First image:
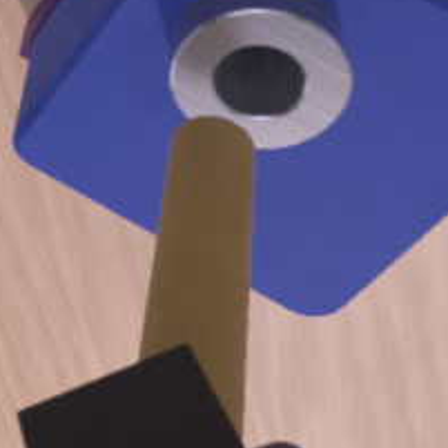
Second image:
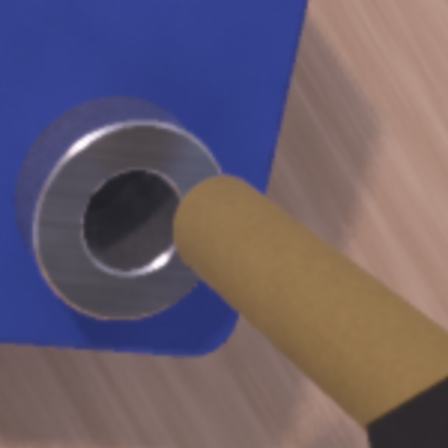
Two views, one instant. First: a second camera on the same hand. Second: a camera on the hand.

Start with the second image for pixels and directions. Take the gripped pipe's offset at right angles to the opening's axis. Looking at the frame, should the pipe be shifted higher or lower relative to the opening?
Lower
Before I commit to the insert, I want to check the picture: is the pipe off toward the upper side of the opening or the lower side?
It's off toward the upper side in the picture.
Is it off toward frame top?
Yes
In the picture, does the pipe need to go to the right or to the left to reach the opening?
It needs to go to the left.
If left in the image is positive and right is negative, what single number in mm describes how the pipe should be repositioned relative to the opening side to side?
+4.6 mm
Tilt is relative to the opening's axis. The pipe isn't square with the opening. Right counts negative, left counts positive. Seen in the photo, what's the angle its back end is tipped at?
-4°
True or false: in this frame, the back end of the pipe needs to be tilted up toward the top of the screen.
False
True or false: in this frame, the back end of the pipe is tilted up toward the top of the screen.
True
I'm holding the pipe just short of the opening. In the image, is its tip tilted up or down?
Down
